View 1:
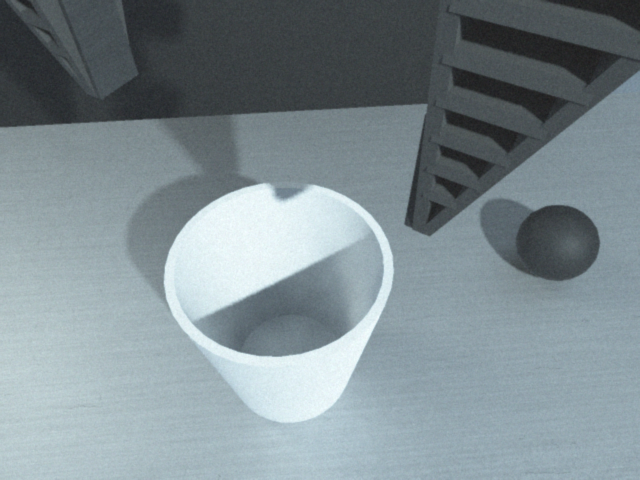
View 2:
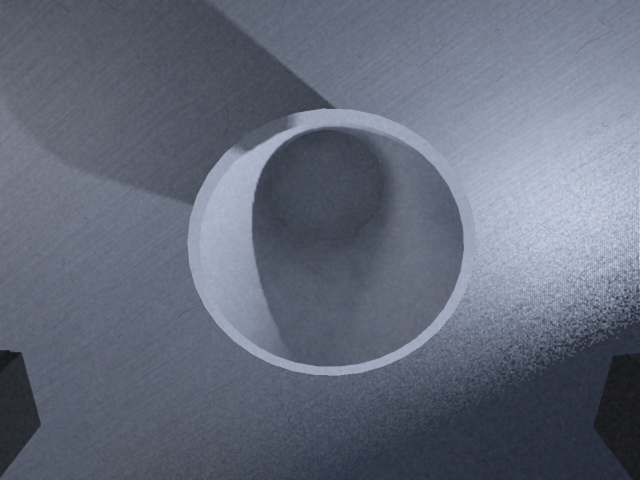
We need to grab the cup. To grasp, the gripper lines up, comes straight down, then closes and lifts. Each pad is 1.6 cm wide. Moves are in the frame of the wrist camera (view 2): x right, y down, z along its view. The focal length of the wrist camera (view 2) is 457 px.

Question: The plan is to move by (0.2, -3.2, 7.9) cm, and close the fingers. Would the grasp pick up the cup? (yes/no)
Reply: yes
